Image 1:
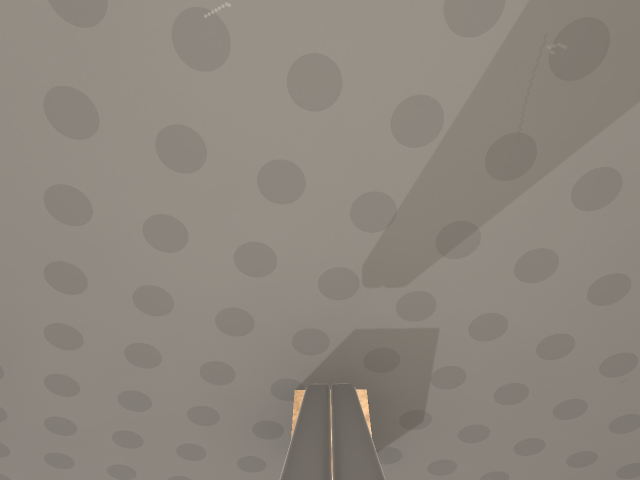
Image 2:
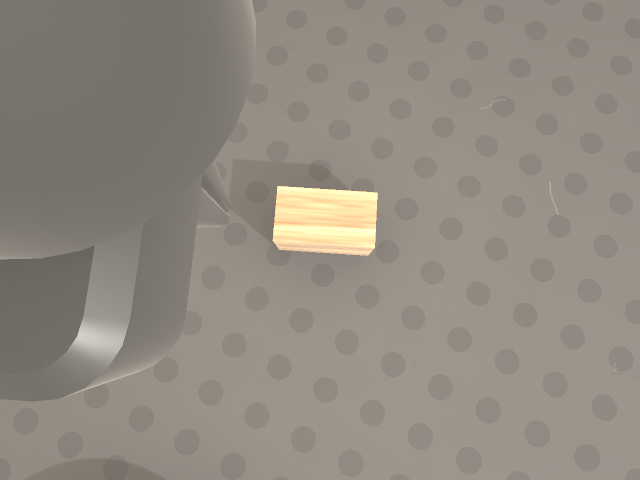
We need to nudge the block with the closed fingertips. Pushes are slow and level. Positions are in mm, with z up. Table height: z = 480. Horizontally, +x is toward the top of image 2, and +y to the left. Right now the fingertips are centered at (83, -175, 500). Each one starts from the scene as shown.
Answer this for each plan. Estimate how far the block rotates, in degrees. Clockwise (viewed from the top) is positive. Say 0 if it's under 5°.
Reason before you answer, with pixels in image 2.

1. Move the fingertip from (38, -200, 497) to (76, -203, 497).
Center of mass: (325, 222)
Path: (276, 314) to (284, 227)
Looking along the push, its line passes 18 mm left of the center of mass.
Pushing on the left turns it clockwise.
Answer: 28

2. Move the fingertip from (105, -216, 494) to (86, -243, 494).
Center of mass: (325, 222)
Path: (314, 168) to (372, 207)
Looking along the push, its line passes 18 mm left of the center of mass.
Pushing on the left turns it clockwise.
Answer: 22

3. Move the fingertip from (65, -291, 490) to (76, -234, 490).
Center of mass: (325, 222)
Path: (478, 255) to (353, 230)
The line of the push goes through the center of mass.
That leaves almost no lever to turn it.
Answer: 0

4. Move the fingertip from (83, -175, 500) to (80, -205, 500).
Center of mass: (325, 222)
Path: (220, 212) to (288, 217)
The line of the push goes through the center of mass.
That leaves almost no lever to turn it.
Answer: 0

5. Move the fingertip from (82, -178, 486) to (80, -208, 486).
Center of mass: (325, 222)
Path: (235, 220) to (298, 224)
The line of the push goes through the center of mass.
That leaves almost no lever to turn it.
Answer: 0

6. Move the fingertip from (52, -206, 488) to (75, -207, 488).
Center of mass: (325, 222)
Path: (291, 284) to (295, 235)
Looking along the push, its line passes 13 mm left of the center of mass.
Pushing on the left turns it clockwise.
Answer: 31

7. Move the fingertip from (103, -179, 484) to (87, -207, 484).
Center of mass: (325, 222)
Path: (238, 180) to (295, 211)
The line of the push goes through the center of mass.
That leaves almost no lever to turn it.
Answer: 0

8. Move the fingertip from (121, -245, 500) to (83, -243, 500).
Center of mass: (325, 222)
Path: (377, 131) to (374, 211)
Looking along the push, its line passes 21 mm left of the center of mass.
Pushing on the left turns it clockwise.
Answer: 24
